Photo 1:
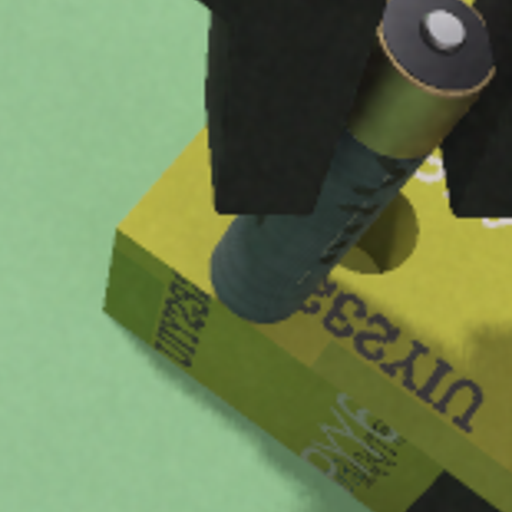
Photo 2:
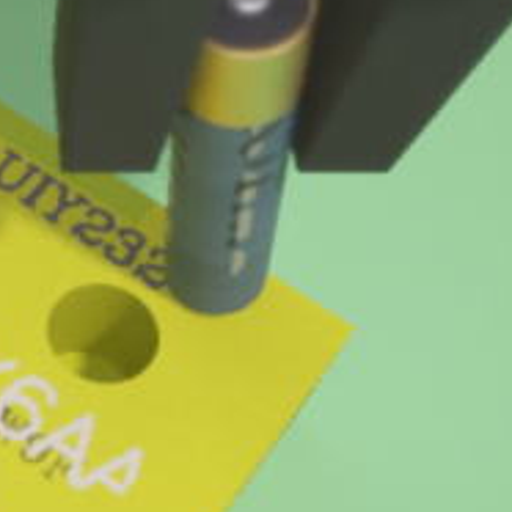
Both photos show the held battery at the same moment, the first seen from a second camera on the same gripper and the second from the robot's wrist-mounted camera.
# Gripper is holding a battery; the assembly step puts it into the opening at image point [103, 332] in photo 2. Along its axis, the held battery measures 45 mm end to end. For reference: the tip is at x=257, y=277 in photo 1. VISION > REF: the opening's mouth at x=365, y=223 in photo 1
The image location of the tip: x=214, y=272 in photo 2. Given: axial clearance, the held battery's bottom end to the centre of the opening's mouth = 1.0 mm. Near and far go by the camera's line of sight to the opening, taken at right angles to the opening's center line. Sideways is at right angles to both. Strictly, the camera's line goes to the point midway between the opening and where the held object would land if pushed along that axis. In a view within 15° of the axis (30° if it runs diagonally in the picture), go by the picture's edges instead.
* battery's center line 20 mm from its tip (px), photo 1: x=328, y=184
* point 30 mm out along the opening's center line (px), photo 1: x=439, y=71
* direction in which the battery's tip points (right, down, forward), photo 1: [-0.17, 0.38, 0.91]
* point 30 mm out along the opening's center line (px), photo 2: x=160, y=168
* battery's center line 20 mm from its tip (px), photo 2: x=227, y=168
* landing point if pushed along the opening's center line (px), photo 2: x=212, y=277
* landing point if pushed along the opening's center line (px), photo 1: x=256, y=281
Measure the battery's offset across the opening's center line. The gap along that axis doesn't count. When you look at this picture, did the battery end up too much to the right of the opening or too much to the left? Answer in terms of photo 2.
right
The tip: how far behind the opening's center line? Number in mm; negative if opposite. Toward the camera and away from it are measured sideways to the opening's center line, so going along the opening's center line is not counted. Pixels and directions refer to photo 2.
11.1
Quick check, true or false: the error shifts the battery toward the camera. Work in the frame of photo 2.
False
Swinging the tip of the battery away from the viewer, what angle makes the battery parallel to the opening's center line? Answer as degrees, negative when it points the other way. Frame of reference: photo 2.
-5
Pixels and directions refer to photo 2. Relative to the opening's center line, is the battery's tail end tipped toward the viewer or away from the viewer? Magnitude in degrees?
5° toward
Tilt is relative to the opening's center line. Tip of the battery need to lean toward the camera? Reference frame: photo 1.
No
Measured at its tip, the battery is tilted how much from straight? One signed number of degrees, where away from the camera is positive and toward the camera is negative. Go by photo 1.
-5°
